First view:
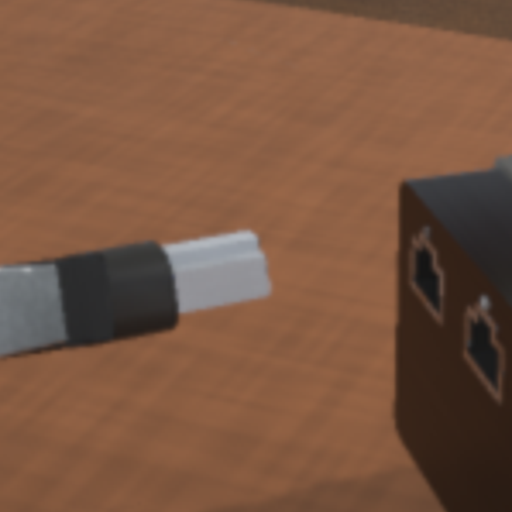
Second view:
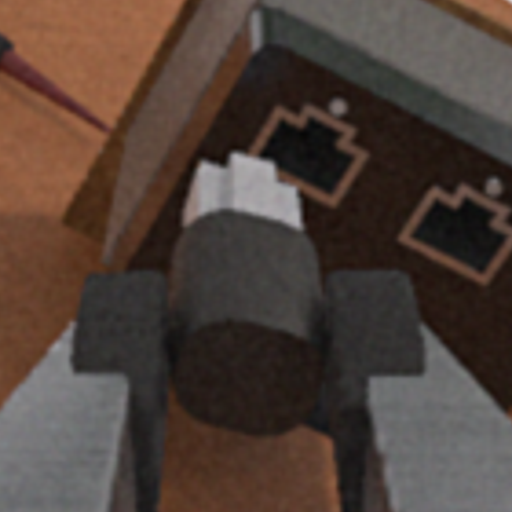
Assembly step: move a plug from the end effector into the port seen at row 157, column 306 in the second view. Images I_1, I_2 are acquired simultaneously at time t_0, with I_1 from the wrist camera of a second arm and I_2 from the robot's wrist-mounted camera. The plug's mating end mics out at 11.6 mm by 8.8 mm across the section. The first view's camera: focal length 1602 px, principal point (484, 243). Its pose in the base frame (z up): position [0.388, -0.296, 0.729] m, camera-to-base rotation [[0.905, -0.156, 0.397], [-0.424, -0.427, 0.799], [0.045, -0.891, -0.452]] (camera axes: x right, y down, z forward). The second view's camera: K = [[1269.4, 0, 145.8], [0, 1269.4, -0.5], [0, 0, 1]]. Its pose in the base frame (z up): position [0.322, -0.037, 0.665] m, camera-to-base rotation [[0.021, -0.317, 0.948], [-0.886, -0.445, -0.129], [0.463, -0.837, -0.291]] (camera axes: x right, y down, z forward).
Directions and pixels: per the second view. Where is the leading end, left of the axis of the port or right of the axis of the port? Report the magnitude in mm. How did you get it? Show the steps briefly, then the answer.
Leading end at (240, 197), port at (306, 157)
Gap along the axis ≈ 24.8 mm
Pushed straight in, it lands at (239, 117)
Its miss has a component of 64.0 px left
Scale that way ≈ 7.34 px/mm
Offset = 64.0 / 7.34 = 8.7 mm
=> Left, 8.7 mm
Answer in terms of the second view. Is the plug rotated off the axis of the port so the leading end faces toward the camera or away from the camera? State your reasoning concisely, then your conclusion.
If it were straight, the plug would be seen about 26° from end-on
It's seen about 29° from end-on
Its tail end leans 29 - 26 = 3° away from the camera, so its leading end points toward the camera
=> Toward
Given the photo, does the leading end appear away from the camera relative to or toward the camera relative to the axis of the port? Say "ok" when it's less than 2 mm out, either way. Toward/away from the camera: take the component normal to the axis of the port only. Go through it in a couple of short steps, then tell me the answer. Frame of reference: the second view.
The second view: leading end at (240, 197), port at (306, 157)
The first view: leading end at (258, 266), port at (426, 279)
Let g be the gap along the axis, d the offset away from the second view's camera, and s the offset to the right in the second view
s ≈ -8.7 mm
In the second view it looks 3.8 mm out along the axis: 0.41 g + 0.91 d + 0.05 s = 3.8
In the first view it looks 26.4 mm out along the axis: 0.95 g - 0.02 d - 0.32 s = 26.4
Solving: g = 24.7 mm, d = -6.5 mm
=> Toward
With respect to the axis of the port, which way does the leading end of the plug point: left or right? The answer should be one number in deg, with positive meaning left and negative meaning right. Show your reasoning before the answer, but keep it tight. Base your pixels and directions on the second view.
Leading end at (240, 197)
30 mm back along its center line: (246, 349)
If it were straight, that would be at (241, 337)
The difference has a component of 4.4 px right
At about 10.5 px/mm, that's 4.4 / 10.5 = 0.4 mm
Its tail end leans asin(0.4 / 30) = 1° that way, so its leading end points left
=> +1
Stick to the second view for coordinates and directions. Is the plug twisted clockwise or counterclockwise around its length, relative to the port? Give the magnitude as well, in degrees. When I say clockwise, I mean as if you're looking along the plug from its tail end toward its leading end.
Counterclockwise, 12°
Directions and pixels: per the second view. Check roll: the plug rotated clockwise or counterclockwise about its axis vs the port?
Counterclockwise
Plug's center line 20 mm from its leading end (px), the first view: (134, 290)
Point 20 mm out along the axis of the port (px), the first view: (306, 297)
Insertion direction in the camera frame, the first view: [0.92, -0.13, 0.36]
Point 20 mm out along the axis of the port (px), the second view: (315, 224)
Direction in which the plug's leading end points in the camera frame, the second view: [0.05, -0.34, 0.94]
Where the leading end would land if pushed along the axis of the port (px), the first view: (403, 245)
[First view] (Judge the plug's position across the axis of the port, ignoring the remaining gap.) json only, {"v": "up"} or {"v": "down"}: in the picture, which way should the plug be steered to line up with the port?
{"v": "down"}
